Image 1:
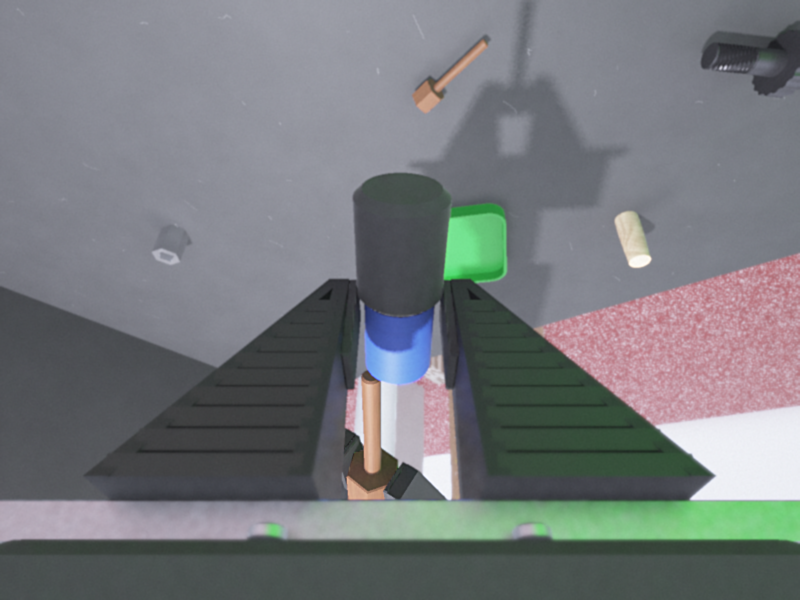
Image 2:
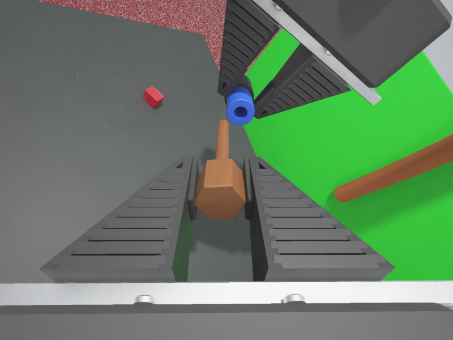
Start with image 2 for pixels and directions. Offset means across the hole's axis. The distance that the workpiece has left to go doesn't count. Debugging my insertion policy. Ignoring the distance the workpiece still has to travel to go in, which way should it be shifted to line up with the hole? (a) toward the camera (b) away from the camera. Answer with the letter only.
a

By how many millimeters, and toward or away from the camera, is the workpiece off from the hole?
1 mm away from the camera.

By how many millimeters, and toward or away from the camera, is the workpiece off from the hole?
1 mm away from the camera.

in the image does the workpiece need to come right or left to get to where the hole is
right
